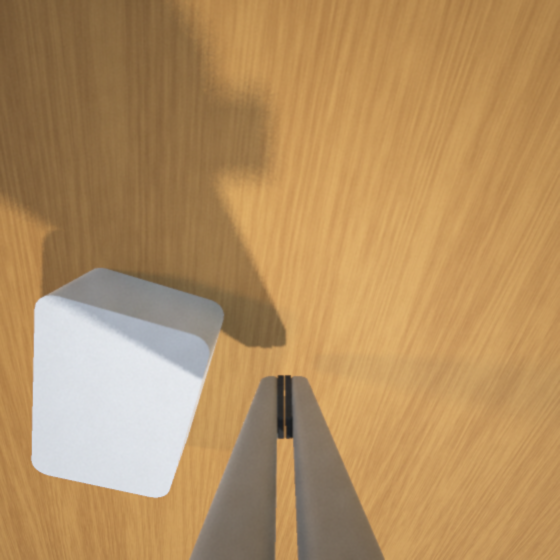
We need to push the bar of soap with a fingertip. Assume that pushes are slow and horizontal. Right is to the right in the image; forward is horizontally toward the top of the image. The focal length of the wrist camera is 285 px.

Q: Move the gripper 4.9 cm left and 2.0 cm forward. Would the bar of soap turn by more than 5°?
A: Yes.

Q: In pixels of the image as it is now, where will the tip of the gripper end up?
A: [134, 335]

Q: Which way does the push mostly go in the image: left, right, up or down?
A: left

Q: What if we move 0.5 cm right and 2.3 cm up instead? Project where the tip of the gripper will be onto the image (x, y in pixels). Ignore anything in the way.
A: [305, 445]

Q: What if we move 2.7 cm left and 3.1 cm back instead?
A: [214, 446]
